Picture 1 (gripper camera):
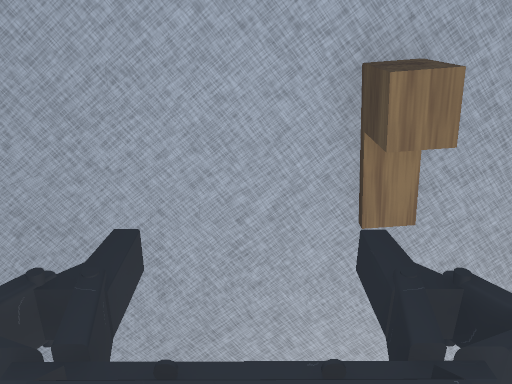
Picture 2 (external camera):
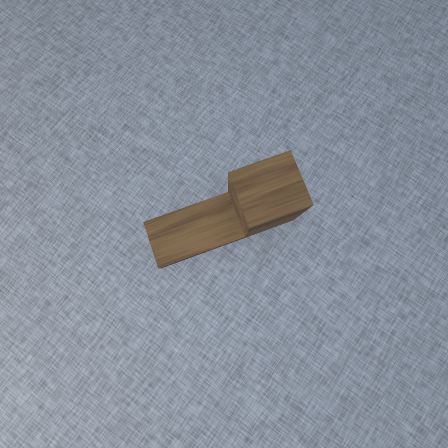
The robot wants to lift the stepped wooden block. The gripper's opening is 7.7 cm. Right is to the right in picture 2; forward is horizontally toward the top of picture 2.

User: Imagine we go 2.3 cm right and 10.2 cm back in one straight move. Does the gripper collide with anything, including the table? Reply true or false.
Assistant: false
